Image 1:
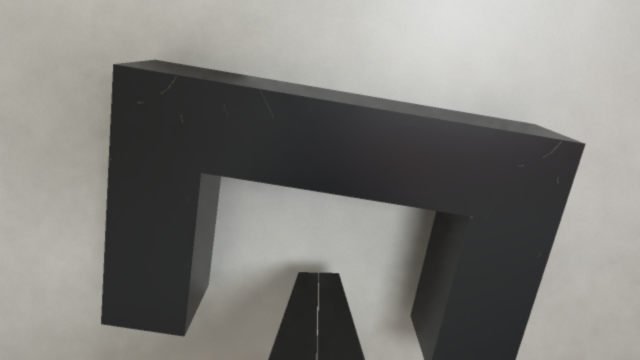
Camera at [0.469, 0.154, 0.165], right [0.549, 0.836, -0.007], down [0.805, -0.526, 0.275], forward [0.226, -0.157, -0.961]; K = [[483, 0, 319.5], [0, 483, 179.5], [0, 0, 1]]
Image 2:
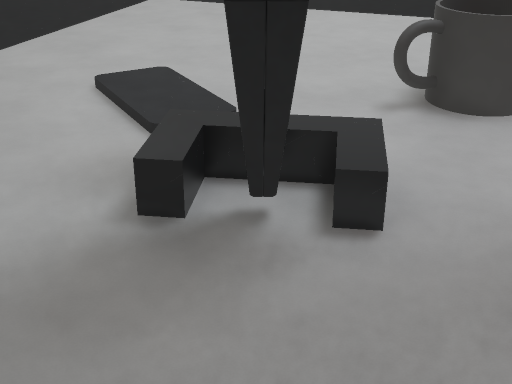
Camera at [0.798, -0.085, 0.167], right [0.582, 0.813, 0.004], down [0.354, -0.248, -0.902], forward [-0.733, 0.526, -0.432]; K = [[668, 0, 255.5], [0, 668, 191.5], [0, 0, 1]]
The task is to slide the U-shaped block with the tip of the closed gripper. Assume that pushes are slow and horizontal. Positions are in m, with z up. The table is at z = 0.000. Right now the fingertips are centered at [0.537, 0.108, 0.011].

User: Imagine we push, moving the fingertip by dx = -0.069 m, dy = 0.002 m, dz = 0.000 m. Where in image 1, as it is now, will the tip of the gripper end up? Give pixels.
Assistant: [205, 115]

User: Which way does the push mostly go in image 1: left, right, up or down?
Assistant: up

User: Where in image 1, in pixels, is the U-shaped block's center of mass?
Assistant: [333, 193]

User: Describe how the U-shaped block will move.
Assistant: It slides, and turns clockwise by about 10° (seen from above).
